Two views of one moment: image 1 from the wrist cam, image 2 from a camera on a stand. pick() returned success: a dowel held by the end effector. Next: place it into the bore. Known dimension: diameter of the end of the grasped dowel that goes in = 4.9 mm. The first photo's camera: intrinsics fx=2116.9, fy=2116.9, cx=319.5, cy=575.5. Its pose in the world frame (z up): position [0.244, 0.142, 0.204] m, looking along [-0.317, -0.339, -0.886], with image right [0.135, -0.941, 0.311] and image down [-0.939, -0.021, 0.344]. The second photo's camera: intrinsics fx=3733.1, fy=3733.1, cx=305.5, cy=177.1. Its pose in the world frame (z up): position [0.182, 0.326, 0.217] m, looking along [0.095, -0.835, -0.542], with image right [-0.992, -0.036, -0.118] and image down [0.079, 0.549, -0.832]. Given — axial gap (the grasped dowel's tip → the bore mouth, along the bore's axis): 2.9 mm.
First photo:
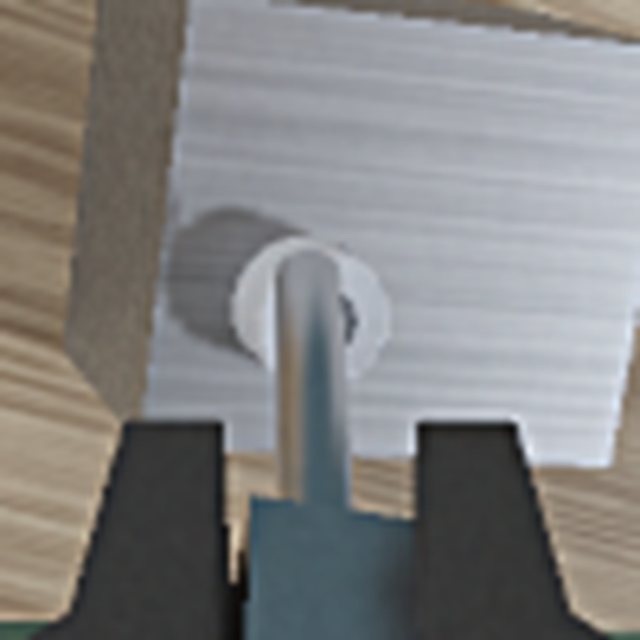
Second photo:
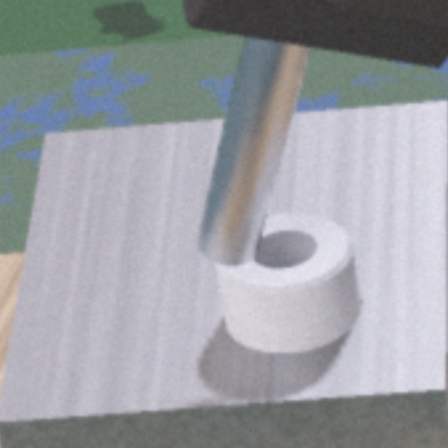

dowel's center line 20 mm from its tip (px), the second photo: (272, 63)

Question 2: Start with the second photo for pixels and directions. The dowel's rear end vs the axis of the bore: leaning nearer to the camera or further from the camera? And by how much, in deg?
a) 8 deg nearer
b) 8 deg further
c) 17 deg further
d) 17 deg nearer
d

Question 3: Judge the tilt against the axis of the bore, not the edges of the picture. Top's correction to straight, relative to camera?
17° away from the camera.
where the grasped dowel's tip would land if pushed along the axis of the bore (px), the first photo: (296, 270)
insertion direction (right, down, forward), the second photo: [0.12, 0.83, 0.54]

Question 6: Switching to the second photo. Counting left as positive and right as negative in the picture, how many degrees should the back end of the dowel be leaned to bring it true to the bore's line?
15°

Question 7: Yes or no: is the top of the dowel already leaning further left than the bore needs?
no
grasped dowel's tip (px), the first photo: (308, 278)
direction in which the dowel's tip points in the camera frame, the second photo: [-0.18, 0.66, 0.73]
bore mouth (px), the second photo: (284, 249)
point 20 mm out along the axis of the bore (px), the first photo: (417, 394)
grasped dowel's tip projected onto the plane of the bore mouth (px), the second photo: (232, 273)
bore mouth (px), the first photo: (324, 323)
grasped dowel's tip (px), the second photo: (227, 241)

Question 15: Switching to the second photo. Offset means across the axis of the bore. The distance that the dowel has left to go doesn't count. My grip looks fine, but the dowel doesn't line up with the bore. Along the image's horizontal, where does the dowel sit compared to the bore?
To the left of it.

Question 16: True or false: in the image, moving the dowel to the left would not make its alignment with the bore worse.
False
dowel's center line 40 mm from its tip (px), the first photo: (317, 609)

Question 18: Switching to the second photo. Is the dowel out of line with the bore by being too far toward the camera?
Yes

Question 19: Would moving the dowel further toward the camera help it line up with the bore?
No
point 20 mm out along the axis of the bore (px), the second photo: (251, 28)

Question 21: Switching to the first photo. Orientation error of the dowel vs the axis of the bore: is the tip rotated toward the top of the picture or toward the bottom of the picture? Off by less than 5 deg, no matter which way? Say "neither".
up
